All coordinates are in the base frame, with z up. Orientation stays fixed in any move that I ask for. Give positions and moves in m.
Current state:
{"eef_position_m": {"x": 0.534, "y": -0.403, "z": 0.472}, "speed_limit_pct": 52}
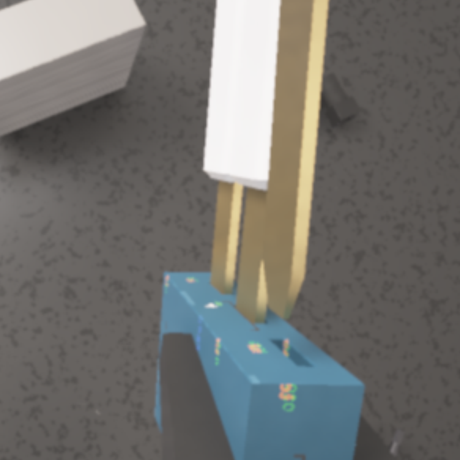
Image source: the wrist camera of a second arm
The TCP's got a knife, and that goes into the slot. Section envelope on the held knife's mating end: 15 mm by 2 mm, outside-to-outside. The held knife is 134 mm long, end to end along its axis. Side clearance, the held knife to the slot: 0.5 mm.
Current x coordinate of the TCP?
0.534 m

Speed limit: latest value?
52%
